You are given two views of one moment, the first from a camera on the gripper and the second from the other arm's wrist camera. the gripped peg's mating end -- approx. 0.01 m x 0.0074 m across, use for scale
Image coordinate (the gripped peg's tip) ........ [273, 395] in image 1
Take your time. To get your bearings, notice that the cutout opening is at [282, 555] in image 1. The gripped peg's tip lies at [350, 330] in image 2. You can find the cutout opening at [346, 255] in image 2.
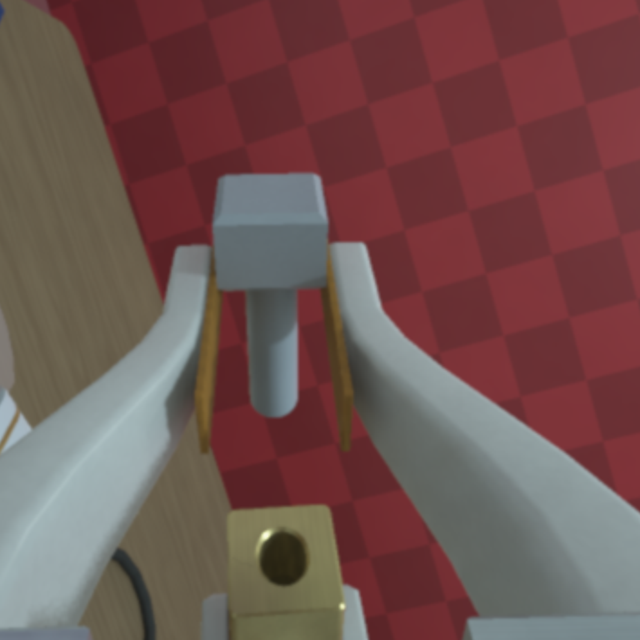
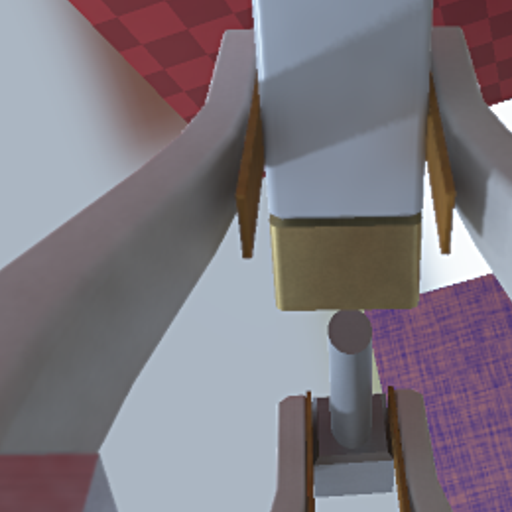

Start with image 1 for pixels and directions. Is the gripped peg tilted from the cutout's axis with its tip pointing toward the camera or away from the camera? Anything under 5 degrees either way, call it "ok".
ok
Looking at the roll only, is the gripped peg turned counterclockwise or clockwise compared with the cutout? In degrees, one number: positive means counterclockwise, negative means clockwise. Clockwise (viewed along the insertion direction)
-3
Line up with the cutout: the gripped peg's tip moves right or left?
Right
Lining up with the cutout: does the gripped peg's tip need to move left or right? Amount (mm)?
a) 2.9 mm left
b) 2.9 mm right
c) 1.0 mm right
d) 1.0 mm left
c
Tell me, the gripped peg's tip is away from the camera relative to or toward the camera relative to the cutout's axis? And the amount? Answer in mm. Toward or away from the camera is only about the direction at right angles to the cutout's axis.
10.6 mm away
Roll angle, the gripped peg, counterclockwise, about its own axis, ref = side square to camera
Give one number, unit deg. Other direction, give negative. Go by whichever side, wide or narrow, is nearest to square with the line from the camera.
0
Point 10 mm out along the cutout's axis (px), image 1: [282, 515]
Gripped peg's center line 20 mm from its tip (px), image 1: [271, 287]
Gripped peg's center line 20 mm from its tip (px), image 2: [351, 411]
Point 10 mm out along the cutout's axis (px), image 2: [347, 309]
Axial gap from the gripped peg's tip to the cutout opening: 25.5 mm
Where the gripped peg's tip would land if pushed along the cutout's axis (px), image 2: [348, 207]
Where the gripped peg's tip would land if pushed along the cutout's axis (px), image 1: [276, 504]
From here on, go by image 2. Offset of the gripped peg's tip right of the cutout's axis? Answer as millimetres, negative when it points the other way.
0.4
